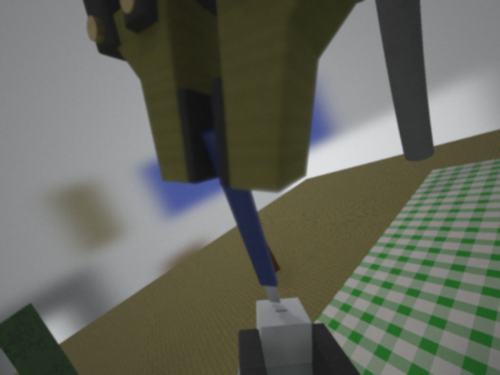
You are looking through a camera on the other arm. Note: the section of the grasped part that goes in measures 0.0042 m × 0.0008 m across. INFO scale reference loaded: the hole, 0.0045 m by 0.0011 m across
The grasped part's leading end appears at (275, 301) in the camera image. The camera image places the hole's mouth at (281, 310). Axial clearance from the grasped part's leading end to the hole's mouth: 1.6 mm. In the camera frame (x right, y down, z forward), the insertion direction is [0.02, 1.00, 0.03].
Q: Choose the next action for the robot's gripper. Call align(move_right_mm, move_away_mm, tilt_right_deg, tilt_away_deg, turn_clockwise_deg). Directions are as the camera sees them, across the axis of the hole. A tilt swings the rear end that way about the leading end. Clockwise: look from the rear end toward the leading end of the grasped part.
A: align(2.3, -2.9, 9, 33, -22)
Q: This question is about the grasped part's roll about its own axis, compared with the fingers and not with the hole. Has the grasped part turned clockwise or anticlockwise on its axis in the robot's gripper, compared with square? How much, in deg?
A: Hard to tell from this view: probably between 7.0° anticlockwise and 39.0° anticlockwise. I'd look again from closer, or from another side.
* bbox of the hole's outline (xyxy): [275, 309, 287, 312]
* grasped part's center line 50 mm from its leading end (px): (243, 207)
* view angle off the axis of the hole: 55.5°
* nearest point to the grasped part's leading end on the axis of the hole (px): (281, 306)
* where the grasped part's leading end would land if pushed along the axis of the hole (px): (275, 305)
